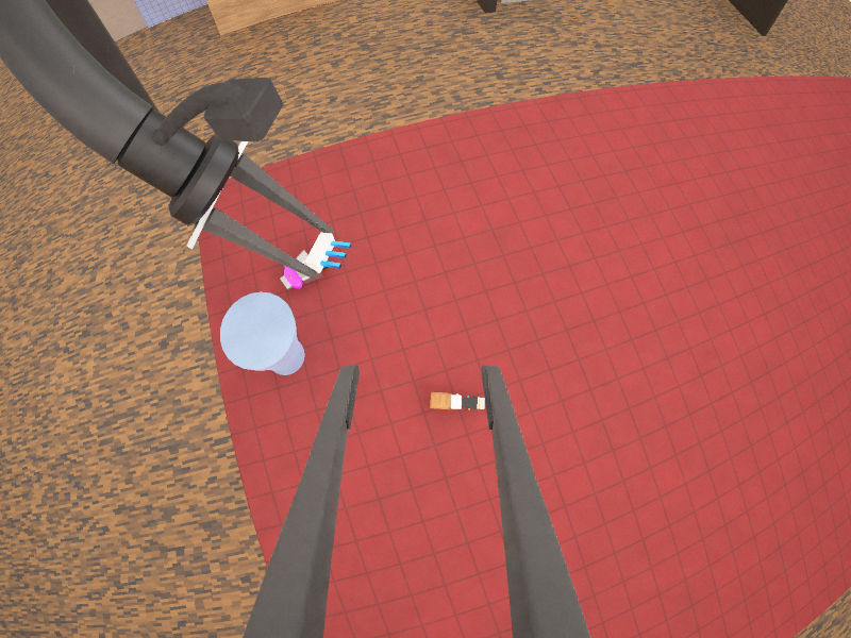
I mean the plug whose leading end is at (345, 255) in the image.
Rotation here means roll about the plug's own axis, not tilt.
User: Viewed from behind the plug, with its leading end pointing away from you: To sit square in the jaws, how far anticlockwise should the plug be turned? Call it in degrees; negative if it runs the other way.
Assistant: -11
